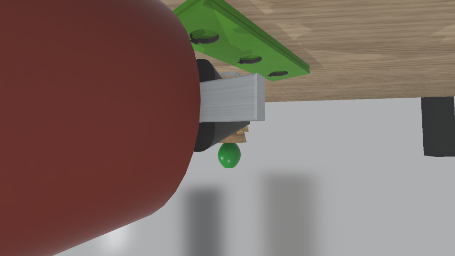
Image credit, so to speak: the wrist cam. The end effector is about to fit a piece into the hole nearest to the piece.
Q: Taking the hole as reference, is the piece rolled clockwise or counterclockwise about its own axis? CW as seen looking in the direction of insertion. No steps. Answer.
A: Clockwise

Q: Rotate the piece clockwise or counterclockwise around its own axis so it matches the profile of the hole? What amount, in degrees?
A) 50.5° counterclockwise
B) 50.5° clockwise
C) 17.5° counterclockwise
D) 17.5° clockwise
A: C

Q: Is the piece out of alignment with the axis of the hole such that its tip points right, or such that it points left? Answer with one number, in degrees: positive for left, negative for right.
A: -1.1

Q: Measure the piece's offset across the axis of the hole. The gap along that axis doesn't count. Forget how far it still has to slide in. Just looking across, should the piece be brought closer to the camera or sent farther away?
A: closer

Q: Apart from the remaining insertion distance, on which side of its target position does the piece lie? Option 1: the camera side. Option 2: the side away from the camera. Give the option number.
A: 2

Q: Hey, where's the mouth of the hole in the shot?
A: x=204, y=36

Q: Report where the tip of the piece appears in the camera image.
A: x=229, y=75

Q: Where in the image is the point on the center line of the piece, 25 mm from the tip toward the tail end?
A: x=229, y=108

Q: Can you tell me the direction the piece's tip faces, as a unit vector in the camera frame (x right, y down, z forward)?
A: [0.00, -1.00, 0.05]

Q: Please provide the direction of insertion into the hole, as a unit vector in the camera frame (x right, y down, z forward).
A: [-0.02, -1.00, 0.03]

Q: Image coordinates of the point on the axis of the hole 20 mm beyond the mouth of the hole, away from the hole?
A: x=204, y=65

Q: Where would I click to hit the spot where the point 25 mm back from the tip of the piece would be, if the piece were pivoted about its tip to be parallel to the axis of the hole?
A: x=230, y=108

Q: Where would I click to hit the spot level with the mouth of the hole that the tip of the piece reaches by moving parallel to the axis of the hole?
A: x=228, y=43
